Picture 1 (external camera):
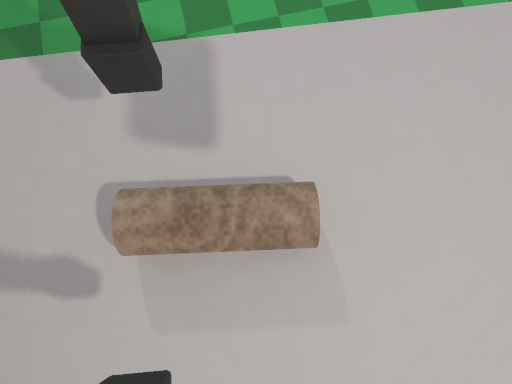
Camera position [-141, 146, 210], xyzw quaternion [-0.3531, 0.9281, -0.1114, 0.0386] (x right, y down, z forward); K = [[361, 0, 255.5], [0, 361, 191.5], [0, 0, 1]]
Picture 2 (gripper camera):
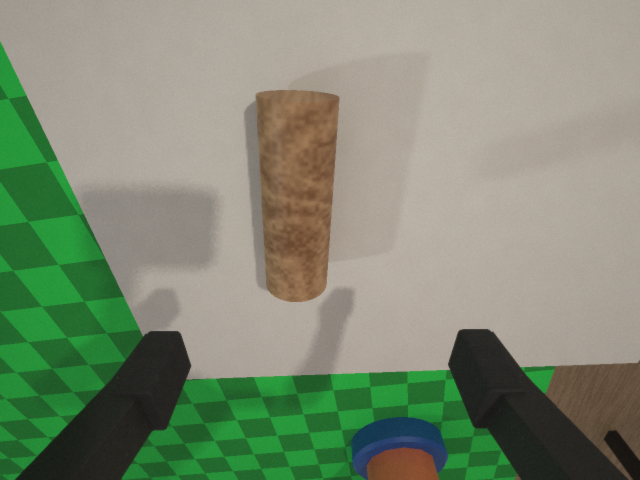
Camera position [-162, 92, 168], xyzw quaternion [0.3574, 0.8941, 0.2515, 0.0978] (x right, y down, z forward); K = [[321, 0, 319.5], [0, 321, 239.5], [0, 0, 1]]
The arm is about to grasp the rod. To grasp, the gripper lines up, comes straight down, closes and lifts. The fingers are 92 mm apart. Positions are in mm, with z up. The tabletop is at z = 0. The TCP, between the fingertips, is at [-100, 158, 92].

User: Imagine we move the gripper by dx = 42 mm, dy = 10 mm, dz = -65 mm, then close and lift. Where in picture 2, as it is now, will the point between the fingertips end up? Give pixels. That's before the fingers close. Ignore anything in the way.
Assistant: [277, 299]

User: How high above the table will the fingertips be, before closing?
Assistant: 27 mm

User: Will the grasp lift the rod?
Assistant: No.
